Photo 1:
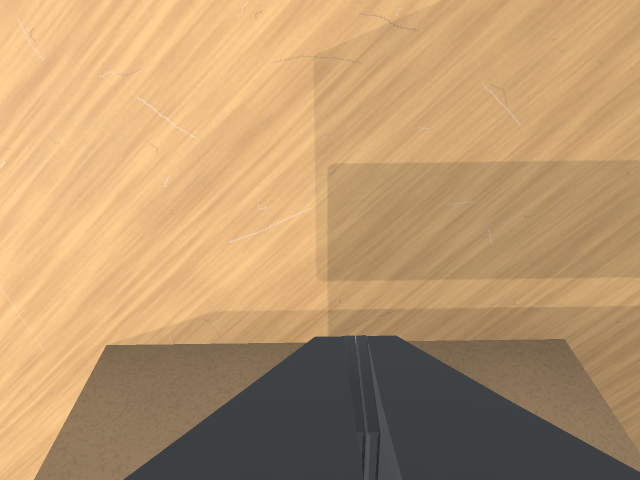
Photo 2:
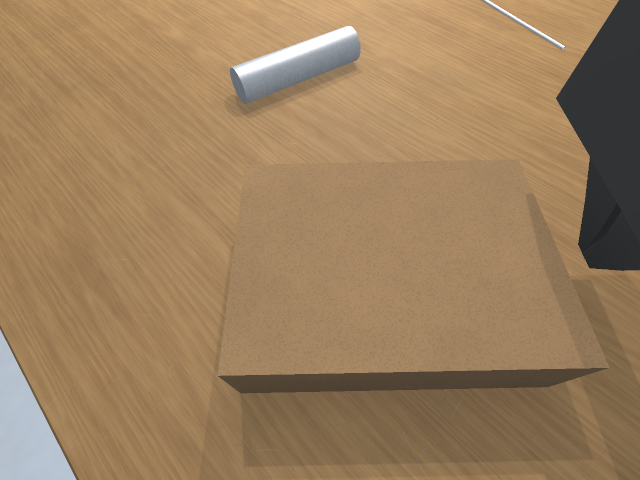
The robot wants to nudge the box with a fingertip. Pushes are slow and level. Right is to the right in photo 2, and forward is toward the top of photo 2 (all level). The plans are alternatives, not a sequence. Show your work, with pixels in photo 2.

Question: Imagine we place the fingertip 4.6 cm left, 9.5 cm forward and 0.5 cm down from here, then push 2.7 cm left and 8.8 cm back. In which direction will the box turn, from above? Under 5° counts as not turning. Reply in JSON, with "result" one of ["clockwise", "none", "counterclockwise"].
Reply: Center of mass: [387, 269]
Path: [476, 150] to [465, 250]
Looking along the push, its line passes 4.3 cm left of the center of mass.
Pushing on the left turns it clockwise.
Answer: {"result": "clockwise"}

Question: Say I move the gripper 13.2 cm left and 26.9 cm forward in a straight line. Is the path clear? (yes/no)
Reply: Path of the gripper's tip: [593, 256] to [352, 25]
Height above the table: 4.3 cm to 4.3 cm
After 4.5 cm, a finger hits the box at [539, 206].
Answer: no

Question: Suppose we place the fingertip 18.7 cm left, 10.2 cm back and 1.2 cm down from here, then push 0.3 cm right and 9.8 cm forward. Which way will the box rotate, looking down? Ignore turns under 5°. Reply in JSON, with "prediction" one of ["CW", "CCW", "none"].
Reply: Center of mass: [387, 269]
Path: [274, 455] to [290, 273]
Looking along the push, its line passes 6.2 cm left of the center of mass.
Pushing on the left turns it clockwise.
Answer: {"prediction": "CW"}

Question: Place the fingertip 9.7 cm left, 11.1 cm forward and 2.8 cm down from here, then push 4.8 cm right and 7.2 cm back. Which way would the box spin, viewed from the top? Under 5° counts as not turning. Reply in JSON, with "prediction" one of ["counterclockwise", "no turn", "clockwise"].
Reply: Center of mass: [387, 269]
Path: [401, 158] to [479, 229]
Looking along the push, its line passes 8.2 cm left of the center of mass.
Pushing on the left turns it clockwise.
Answer: {"prediction": "clockwise"}
